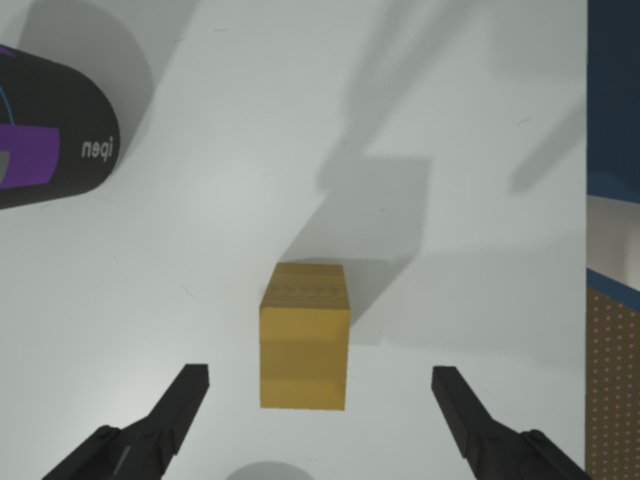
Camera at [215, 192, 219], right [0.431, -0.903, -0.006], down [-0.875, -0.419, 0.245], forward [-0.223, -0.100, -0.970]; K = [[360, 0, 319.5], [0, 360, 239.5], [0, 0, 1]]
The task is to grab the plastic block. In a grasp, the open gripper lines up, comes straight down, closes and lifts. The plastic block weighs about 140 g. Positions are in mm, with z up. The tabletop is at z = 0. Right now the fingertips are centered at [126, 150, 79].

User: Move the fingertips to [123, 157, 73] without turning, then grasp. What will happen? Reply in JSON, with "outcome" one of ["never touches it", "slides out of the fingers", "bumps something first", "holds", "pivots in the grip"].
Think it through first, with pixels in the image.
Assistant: Open fingertips: [197, 367] and [412, 370]
Their height above the table: 73 mm
Way in: clear.
Between the pads: nothing. They close 6 mm short of it.
Answer: {"outcome": "never touches it"}
